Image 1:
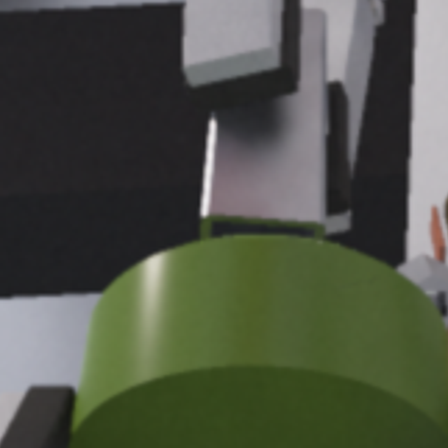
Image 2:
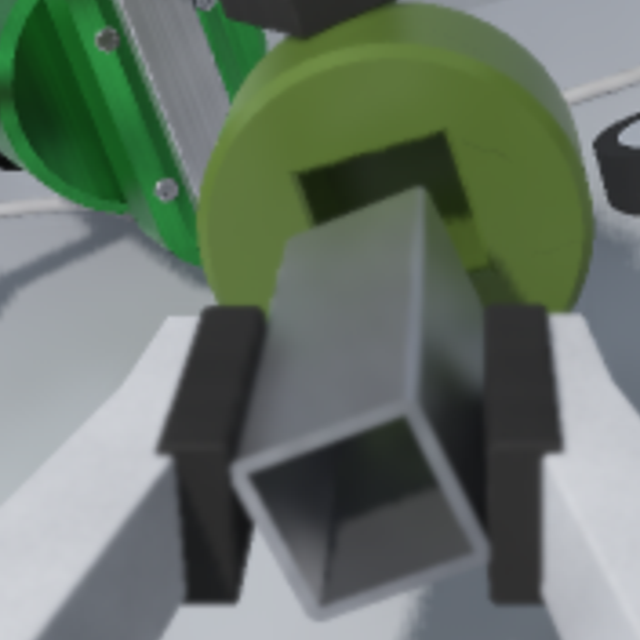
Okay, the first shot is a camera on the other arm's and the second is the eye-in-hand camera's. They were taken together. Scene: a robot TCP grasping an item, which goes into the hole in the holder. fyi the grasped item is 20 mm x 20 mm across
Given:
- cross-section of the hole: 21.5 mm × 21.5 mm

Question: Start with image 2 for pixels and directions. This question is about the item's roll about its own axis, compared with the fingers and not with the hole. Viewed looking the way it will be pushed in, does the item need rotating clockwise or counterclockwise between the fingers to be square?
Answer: clockwise

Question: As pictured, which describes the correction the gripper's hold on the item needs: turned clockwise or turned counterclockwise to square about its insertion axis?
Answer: It needs to be turned clockwise.

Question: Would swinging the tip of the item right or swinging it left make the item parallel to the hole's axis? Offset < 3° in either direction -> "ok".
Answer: ok

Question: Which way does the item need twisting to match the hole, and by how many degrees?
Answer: Clockwise, 6°

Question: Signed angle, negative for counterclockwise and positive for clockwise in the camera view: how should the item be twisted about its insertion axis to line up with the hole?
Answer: 6°
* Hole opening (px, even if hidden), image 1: (257, 345)
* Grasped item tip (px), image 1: (260, 257)
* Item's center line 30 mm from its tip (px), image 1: (266, 128)
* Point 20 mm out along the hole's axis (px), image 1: (262, 246)
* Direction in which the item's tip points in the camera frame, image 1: [-0.01, 0.77, -0.64]
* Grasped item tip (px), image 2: (384, 278)
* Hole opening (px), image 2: (394, 224)
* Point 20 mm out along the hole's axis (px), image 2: (388, 288)
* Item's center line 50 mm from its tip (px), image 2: (362, 498)
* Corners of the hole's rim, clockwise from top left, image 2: (296, 177), (445, 134), (490, 271), (345, 310)
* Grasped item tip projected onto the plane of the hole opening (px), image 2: (390, 224)
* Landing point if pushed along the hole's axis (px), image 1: (255, 343)
